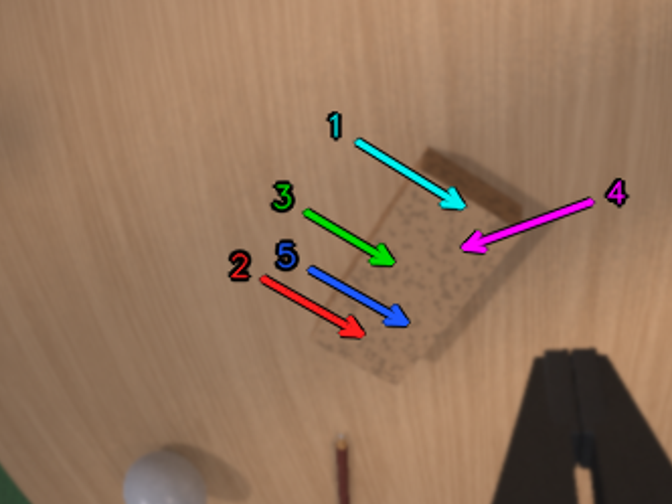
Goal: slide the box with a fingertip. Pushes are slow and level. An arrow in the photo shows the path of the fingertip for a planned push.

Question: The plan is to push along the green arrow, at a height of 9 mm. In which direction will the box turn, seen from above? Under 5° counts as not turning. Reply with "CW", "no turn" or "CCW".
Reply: no turn
